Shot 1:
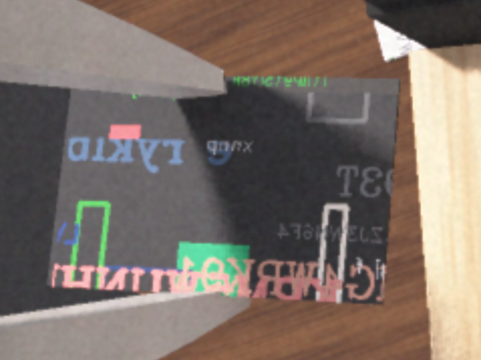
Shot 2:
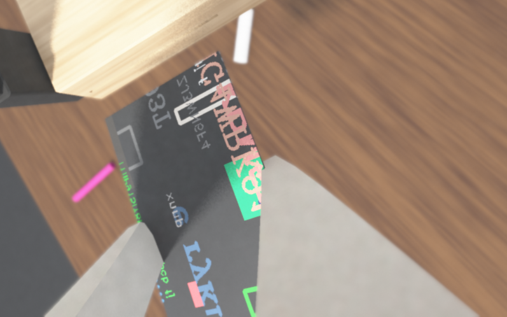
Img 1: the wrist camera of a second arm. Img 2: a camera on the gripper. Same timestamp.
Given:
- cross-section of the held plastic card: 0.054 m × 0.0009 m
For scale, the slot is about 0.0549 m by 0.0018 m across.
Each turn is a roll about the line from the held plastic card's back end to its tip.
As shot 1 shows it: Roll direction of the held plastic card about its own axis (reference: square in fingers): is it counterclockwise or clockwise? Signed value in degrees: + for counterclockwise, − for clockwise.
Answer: -13
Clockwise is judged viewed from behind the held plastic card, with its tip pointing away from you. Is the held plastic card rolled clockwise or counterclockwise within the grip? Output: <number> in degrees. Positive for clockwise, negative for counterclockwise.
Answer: -13
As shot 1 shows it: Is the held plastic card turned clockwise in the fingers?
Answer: Yes
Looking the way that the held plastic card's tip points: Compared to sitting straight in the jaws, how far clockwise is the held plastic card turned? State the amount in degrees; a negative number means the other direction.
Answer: -13
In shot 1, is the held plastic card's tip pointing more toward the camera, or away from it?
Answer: Toward
